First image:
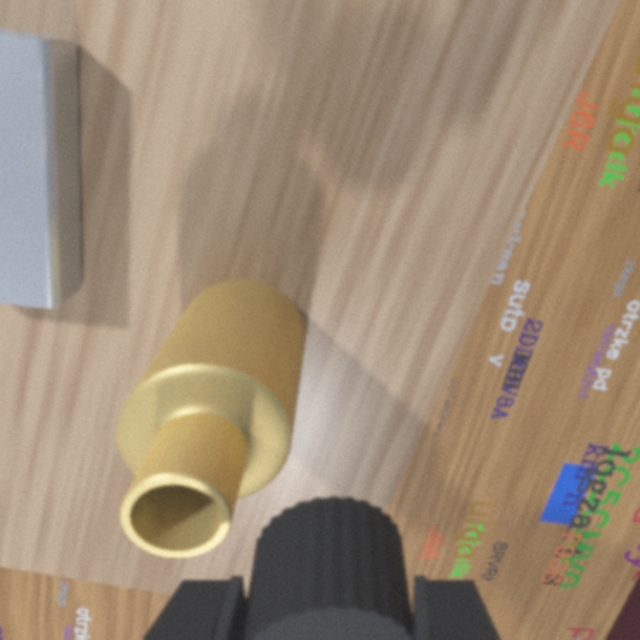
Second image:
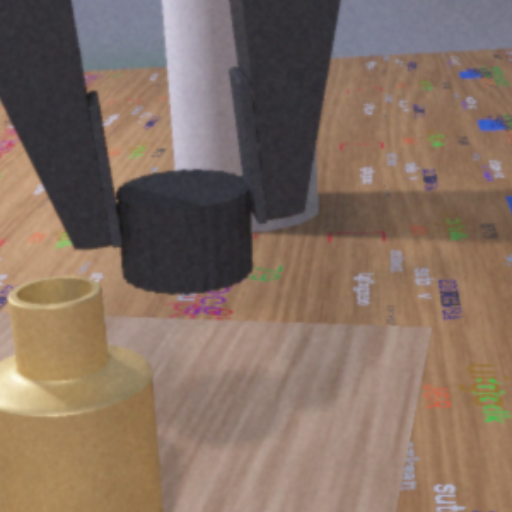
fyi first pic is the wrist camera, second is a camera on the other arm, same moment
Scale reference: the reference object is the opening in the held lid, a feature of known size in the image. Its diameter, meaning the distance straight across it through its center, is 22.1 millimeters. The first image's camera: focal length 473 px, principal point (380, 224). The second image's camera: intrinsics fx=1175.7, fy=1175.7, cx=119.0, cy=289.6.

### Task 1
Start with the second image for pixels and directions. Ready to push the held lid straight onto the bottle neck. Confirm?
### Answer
No. Tilt the held lid's tail end 3 degrees away from the viewer, pivoting on its leading end. Move the held lid 28.3 mm to the left and 5.6 mm away from the viewer. Then push it straight on.
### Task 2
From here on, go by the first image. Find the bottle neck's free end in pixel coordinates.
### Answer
(176, 518)
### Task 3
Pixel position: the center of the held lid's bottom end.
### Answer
(329, 549)
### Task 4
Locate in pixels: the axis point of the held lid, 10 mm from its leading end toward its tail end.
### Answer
(328, 609)
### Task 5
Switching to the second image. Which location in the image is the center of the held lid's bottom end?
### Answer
(187, 270)
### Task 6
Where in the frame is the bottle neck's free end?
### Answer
(54, 290)
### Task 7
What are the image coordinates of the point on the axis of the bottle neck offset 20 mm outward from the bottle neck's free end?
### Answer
(44, 200)
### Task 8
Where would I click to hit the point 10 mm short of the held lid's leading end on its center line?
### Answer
(184, 224)
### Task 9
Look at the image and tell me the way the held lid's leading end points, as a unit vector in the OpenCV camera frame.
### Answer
[0.07, 0.93, 0.37]
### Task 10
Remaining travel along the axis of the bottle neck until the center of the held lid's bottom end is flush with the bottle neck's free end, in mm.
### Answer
3.8 mm
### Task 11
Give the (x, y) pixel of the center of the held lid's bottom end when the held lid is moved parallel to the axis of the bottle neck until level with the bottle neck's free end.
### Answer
(188, 287)
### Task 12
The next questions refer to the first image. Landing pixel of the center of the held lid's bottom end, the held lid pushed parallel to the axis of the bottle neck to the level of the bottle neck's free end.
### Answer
(330, 530)
